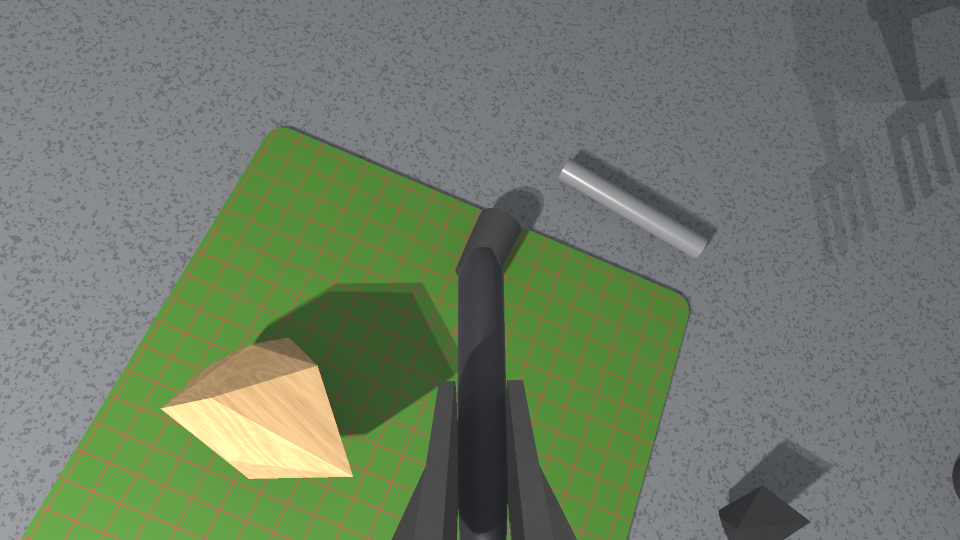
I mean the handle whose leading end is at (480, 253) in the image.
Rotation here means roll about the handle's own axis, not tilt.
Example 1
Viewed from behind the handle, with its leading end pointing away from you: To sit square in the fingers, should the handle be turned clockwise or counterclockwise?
Counterclockwise
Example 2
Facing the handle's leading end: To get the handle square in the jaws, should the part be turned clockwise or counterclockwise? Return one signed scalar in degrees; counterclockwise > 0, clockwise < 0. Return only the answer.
-27.3
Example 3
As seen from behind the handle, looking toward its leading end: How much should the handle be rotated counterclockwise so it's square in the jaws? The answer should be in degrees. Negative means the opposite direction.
27.3
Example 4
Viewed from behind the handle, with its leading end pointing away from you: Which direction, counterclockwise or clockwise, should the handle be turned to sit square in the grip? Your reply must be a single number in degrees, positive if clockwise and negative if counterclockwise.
-27.3
